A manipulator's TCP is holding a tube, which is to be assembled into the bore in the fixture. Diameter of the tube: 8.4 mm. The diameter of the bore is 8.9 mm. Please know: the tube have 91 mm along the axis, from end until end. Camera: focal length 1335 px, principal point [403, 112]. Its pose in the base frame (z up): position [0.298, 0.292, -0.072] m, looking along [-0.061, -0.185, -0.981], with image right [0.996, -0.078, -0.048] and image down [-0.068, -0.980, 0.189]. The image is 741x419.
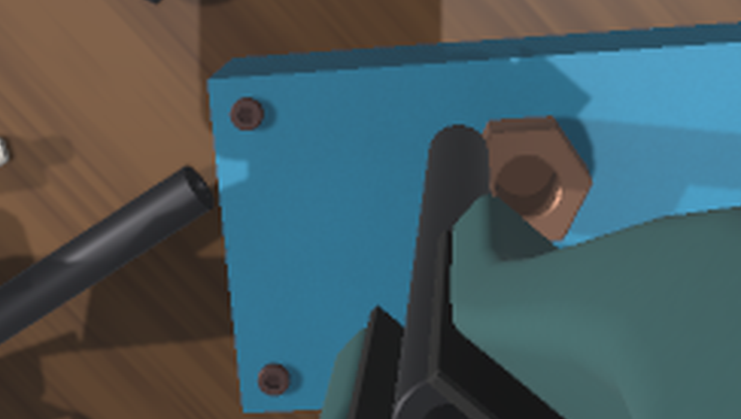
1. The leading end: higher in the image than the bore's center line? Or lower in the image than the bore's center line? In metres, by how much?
0.005 m higher
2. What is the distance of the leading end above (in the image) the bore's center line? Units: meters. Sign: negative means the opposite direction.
0.005
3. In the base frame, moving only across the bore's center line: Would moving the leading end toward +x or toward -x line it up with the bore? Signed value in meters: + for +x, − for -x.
0.009
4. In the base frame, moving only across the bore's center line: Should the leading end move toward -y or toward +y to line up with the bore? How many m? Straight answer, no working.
0.006 m -y
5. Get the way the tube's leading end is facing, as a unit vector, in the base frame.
[0.00, 0.00, -1.00]
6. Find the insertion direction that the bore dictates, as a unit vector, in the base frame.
[0.00, 0.00, -1.00]
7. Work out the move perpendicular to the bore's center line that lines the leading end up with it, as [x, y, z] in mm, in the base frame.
[9.3, -6.2, 0.0]
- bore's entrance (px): [527, 188]
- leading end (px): [458, 154]
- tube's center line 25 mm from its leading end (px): [456, 199]
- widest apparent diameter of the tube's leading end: 60 px
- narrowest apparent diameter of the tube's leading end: 58 px
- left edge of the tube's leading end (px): [428, 153]
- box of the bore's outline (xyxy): [495, 157, 558, 218]
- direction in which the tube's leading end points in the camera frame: [0.05, -0.19, 0.98]
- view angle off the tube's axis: 13°
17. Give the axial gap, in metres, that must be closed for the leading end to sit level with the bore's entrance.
Can't tell exactly when looking along the axis: probably 0.000 to 0.016 m. A side view would settle it.
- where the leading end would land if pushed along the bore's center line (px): [458, 150]
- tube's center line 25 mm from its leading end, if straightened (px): [456, 199]
